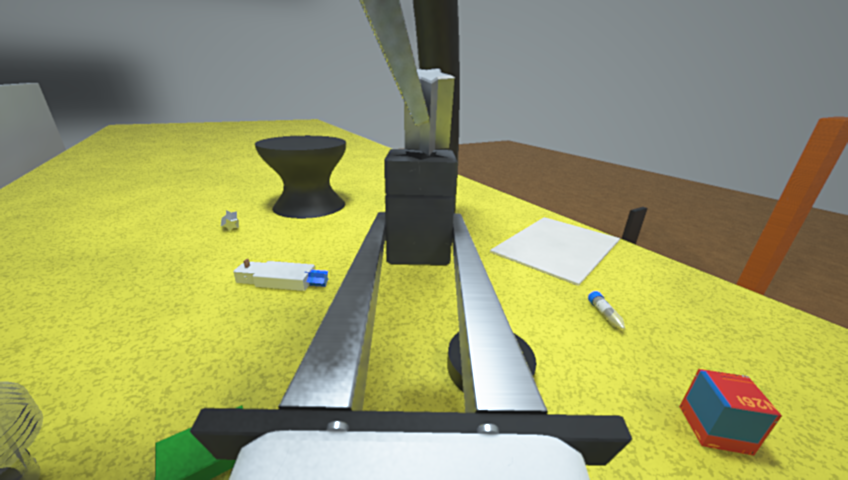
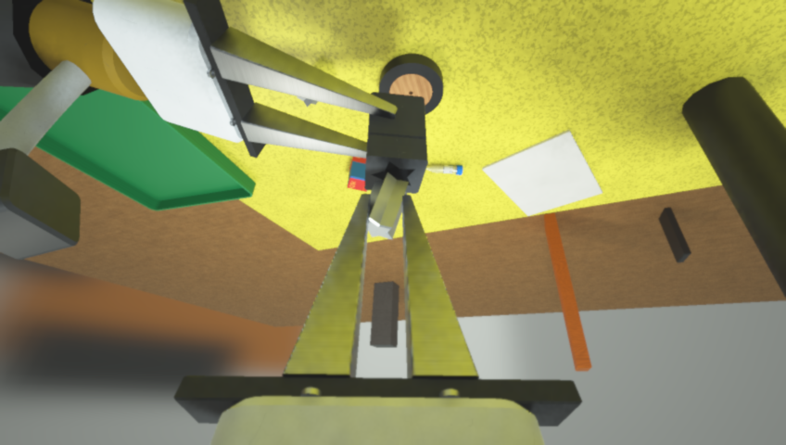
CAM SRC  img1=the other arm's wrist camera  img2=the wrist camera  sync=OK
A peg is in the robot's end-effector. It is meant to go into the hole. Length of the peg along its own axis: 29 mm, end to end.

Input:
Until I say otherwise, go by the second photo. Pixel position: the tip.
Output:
[393, 184]

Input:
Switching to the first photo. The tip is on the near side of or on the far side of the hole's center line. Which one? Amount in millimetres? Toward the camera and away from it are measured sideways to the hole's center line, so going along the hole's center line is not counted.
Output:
0.0 mm

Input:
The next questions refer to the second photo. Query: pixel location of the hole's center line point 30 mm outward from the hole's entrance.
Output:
[393, 226]

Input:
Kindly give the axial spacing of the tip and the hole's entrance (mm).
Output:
3.7 mm

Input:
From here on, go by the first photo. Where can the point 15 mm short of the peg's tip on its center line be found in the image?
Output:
[427, 111]

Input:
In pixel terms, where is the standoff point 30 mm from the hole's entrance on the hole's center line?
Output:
[422, 79]

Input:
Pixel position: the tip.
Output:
[425, 146]

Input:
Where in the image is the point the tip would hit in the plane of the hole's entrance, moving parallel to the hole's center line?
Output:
[425, 155]

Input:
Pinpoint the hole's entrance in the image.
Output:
[420, 154]

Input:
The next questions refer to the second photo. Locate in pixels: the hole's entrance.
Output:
[394, 176]

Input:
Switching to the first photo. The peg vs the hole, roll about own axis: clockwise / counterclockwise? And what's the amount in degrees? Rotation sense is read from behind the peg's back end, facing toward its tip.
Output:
counterclockwise, 7°

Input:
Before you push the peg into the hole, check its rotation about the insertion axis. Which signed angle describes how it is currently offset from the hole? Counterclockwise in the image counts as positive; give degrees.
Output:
+7°

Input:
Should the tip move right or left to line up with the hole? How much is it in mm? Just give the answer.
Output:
left, 2.1 mm

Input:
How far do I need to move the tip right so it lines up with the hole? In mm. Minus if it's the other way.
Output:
-2.1

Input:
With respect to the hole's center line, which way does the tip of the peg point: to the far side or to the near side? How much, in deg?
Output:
far side, 17°

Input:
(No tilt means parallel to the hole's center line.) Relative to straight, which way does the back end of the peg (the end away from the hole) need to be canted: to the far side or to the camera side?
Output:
Far side

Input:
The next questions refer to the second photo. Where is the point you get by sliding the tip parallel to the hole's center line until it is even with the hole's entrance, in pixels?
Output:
[393, 178]

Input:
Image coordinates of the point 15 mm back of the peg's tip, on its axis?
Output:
[385, 206]

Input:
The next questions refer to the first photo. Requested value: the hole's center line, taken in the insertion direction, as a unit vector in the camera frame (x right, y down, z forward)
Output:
[-0.03, 0.92, 0.40]
